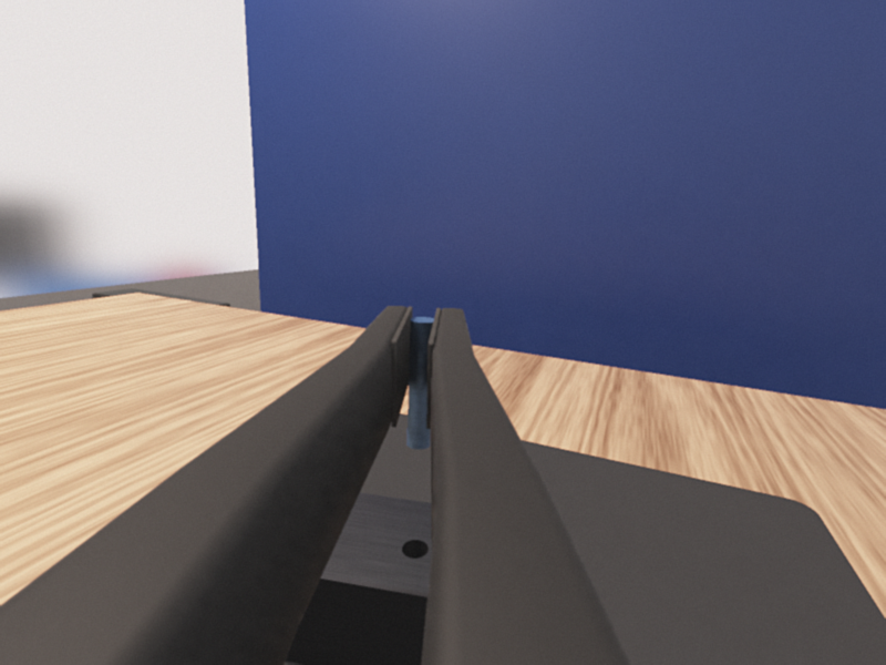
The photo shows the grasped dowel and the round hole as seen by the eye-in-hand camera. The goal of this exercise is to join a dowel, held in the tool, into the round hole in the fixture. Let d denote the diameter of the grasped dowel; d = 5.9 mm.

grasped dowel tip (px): x=418, y=443
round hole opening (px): x=415, y=548
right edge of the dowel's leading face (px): x=430, y=443
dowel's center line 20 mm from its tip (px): x=421, y=366
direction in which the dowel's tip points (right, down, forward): [-0.05, 0.97, 0.24]
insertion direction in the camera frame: [-0.05, 0.97, 0.24]
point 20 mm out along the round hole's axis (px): x=417, y=481
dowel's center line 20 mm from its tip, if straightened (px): x=421, y=366
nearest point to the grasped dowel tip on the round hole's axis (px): x=418, y=443
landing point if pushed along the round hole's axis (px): x=415, y=549
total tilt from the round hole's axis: 0°
